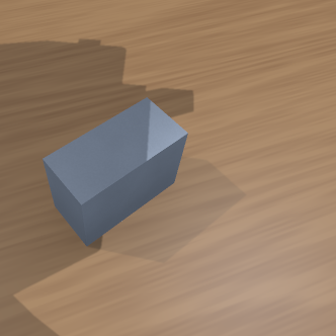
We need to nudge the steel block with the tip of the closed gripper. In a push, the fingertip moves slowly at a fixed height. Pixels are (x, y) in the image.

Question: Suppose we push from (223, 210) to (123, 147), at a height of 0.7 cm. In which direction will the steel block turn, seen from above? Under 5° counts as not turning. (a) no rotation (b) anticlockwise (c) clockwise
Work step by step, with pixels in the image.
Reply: In the image, it goes mostly left.
The center of mass is at (116, 172). Projected to the push's height, it's at (116, 187).
The push's line passes above the center of mass.
Pushing left, above the center of mass, turns it counterclockwise.
Answer: b
